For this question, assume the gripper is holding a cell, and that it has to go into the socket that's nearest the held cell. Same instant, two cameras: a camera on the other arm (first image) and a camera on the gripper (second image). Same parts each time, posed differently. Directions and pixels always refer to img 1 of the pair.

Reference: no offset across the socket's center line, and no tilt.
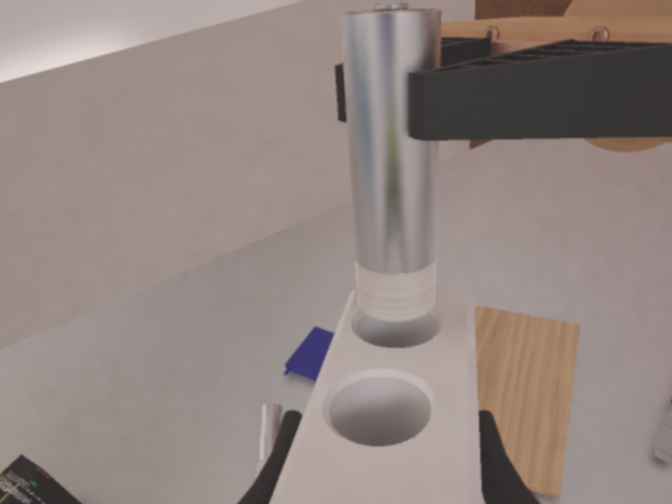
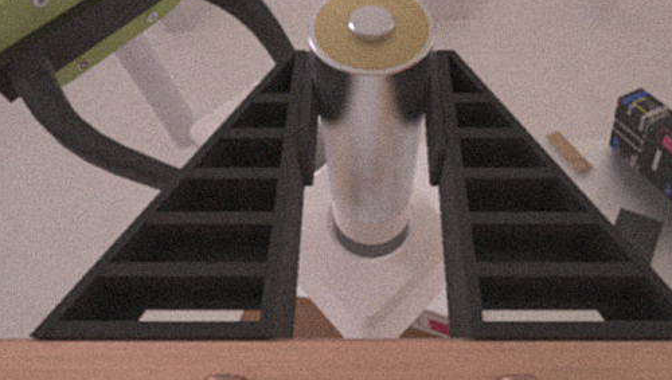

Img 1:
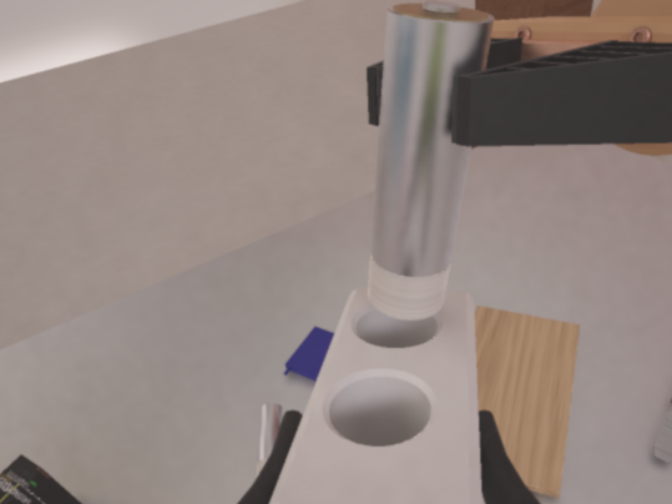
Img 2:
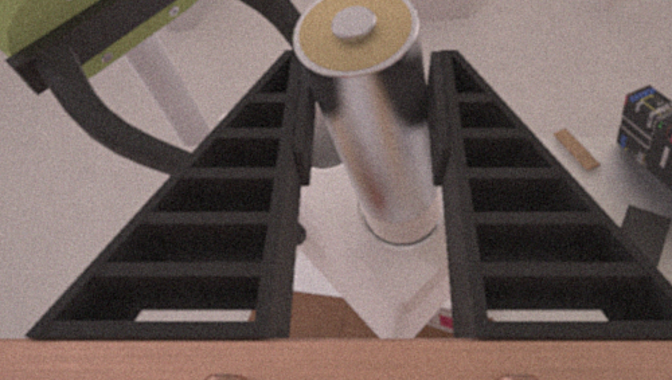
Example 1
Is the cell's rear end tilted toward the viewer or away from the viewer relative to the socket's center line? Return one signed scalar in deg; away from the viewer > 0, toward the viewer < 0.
-7.2
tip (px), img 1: (405, 297)
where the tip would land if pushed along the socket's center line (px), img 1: (405, 317)
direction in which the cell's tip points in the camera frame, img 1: [-0.07, 0.80, 0.59]
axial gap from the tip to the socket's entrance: 7 mm
